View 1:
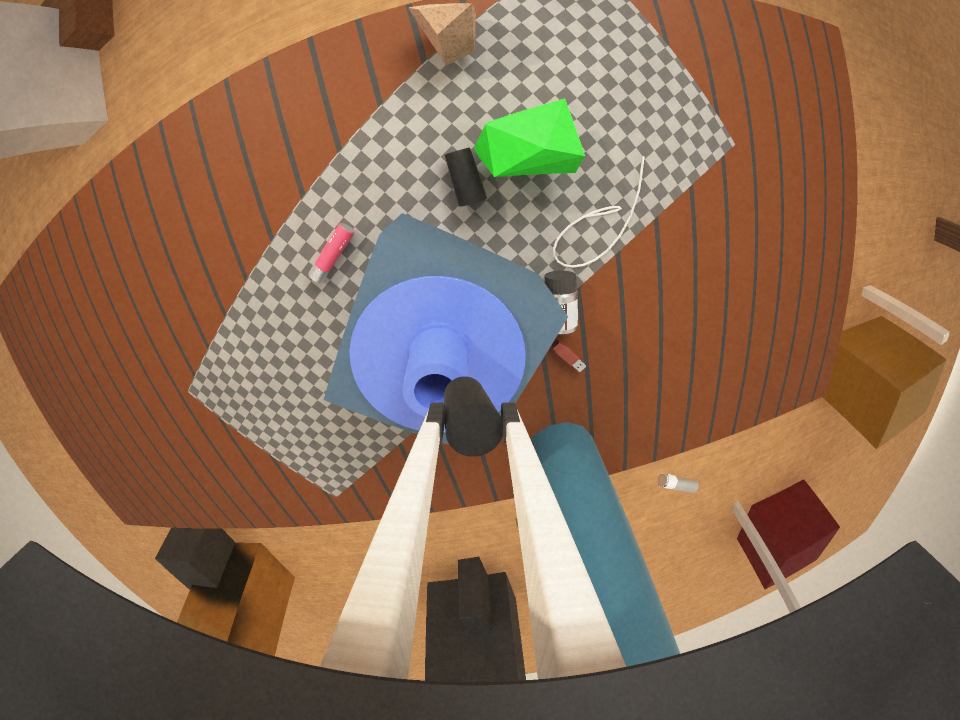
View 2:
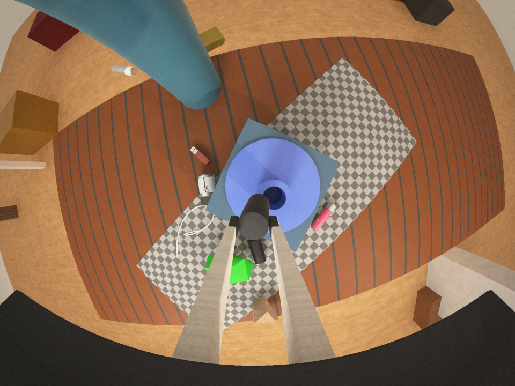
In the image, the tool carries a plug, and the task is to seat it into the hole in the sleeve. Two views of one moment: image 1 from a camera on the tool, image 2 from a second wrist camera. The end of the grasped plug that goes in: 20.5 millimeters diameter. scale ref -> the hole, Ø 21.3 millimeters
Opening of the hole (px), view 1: (435, 392)
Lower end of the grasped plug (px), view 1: (464, 395)
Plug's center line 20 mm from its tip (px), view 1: (468, 411)
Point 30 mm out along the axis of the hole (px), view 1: (432, 431)
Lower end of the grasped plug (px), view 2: (258, 204)
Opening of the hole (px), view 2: (274, 198)
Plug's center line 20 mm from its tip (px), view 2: (255, 214)
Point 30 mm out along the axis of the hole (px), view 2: (276, 202)
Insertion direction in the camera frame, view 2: [0.04, -0.06, 1.00]
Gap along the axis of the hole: 9.9 mm
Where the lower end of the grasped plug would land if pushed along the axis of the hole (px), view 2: (258, 202)
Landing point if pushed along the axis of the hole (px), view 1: (463, 384)
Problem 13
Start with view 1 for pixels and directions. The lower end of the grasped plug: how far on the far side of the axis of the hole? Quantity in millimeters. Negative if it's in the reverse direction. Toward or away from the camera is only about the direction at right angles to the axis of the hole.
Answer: -4.8
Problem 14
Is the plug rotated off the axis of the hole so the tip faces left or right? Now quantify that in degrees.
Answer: Left, 4 degrees
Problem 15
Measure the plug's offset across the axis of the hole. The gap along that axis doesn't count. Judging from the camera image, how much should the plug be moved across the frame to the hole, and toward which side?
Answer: 13.7 mm toward the left
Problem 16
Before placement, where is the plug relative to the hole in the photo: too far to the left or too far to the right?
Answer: It's too far to the right.
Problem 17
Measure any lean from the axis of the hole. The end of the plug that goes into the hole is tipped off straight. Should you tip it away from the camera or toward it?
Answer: toward
